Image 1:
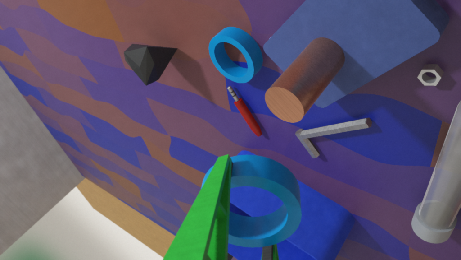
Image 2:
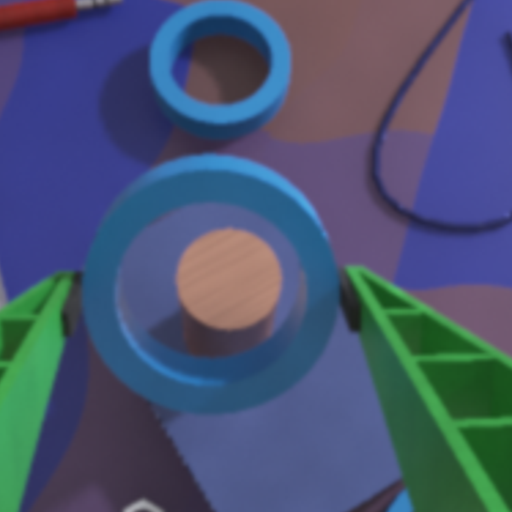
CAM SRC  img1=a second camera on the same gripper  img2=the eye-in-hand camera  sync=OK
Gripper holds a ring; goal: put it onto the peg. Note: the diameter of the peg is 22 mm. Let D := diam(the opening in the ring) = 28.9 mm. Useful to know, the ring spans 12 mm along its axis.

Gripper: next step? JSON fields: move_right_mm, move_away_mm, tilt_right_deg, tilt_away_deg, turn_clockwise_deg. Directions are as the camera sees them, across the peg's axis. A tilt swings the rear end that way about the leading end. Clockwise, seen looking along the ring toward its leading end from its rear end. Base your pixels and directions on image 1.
{"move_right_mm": -12.4, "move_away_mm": 8.1, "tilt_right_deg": -22, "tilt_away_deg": 26, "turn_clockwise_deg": 0}
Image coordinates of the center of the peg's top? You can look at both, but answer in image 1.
[283, 105]
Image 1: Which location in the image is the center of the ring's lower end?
[250, 192]
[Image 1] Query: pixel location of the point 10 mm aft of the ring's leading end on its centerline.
[248, 211]
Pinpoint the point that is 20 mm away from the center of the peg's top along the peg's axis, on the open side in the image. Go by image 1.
[261, 131]
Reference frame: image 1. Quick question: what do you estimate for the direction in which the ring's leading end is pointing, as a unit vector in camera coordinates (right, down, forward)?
[0.10, -0.58, 0.81]
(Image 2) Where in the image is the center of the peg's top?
[229, 278]
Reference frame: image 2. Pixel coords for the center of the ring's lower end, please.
[210, 274]
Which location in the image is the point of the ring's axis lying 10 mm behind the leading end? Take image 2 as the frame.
[210, 293]
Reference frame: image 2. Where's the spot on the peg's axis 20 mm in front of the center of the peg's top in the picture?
[230, 248]
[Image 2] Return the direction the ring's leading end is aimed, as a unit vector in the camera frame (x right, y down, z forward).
[-0.04, -0.29, 0.95]
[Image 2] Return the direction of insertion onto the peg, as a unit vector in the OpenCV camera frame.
[-0.03, 0.28, 0.96]
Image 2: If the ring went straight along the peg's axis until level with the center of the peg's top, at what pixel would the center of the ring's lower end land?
[211, 345]
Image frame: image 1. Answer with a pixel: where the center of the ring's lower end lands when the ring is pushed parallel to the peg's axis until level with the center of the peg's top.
[311, 113]
